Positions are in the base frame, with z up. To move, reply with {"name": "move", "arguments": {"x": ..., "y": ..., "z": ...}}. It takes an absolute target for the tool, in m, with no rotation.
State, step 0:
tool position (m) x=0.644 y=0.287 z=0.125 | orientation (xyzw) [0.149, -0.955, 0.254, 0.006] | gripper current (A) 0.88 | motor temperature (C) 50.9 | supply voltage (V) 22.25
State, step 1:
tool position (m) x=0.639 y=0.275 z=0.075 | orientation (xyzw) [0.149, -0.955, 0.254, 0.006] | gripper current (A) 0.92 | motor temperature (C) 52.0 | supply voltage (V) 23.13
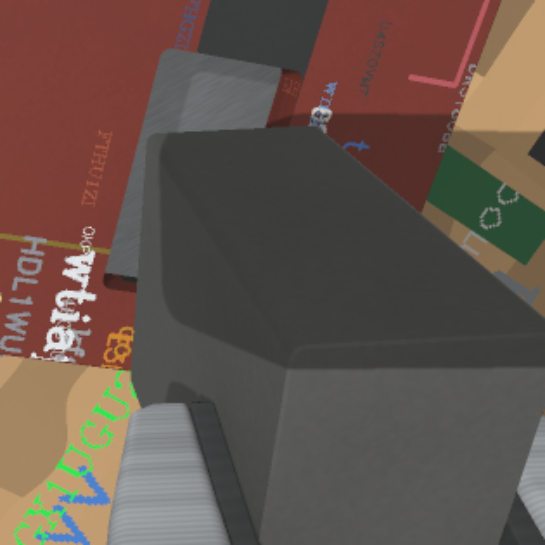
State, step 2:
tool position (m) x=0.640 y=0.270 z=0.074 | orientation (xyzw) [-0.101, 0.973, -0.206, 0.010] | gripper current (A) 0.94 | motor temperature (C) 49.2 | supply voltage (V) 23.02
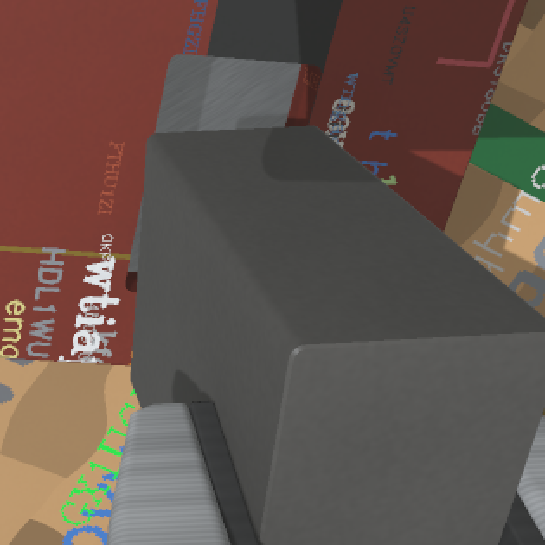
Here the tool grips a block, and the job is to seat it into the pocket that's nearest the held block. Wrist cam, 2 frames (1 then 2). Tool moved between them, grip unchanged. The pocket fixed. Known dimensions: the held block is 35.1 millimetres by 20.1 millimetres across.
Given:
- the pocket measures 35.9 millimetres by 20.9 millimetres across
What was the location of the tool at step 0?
x=0.644 y=0.287 z=0.125
